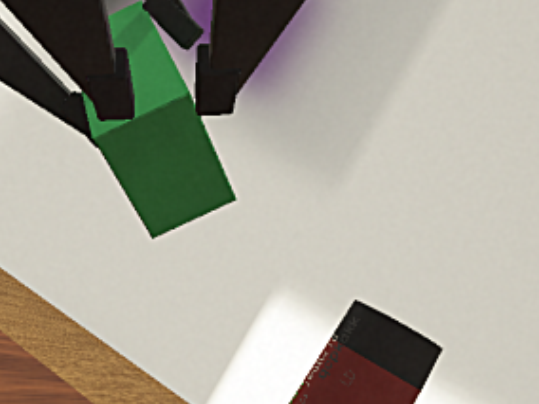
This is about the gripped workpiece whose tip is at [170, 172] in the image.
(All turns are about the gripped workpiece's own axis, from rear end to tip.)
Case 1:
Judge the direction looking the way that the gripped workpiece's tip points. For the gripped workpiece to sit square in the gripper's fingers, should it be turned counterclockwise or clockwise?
clockwise

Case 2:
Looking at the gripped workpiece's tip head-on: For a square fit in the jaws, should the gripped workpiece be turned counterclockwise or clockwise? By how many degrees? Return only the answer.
25.4° counterclockwise

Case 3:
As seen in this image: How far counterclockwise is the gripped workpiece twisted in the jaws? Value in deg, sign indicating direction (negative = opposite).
-25.4

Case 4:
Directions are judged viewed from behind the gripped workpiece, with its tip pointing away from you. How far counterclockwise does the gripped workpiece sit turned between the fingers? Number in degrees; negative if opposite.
25.4

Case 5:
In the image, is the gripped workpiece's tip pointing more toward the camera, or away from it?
toward
